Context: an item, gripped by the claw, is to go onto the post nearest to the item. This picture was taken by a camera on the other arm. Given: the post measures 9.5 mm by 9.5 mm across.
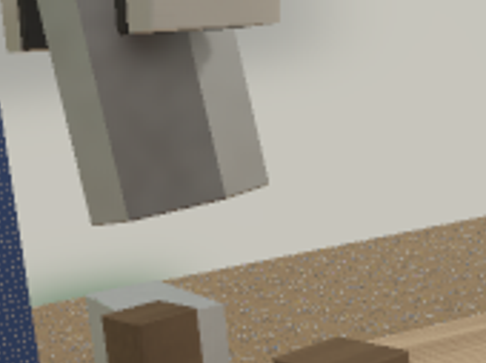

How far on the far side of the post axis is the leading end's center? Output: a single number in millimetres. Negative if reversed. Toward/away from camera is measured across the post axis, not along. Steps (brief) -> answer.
Leading end at [179, 206], post at [148, 312]
Gap along the axis ≈ 13.2 mm
Pushed straight on, it lands at [191, 304]
Its miss has a component of 2.2 px to the far side
Scale that way ≈ 1.71 px/mm
Offset = 2.2 / 1.71 = 1.3 mm
Final answer: 1.3
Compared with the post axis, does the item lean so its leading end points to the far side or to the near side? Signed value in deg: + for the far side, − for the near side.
-4
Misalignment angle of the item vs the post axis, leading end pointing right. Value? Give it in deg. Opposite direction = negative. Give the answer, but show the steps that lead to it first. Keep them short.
Leading end at [179, 206]
20 mm back along its center line: [143, 54]
If it were straight, that would be at [159, 50]
The difference has a component of 16.4 px left
At about 7.88 px/mm, that's 16.4 / 7.88 = 2.1 mm
Its back end leans asin(2.1 / 20) = 6° that way, so its leading end points right
Final answer: 6
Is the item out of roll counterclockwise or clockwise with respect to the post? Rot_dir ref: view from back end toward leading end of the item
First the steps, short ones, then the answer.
Across its leading end, its midline runs from [117, 219] to [248, 191]
Matched to the post, that would run from [138, 212] to [227, 198]
So it's rolled about 24° counterclockwise
Final answer: counterclockwise
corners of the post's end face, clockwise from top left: [99, 315], [157, 300], [198, 308], [137, 325]
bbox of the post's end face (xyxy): [99, 300, 198, 325]
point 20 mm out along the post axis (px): [128, 160]
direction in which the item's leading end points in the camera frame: [0.24, 0.97, 0.07]
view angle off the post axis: 77°
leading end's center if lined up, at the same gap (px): [135, 213]
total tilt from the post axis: 7°
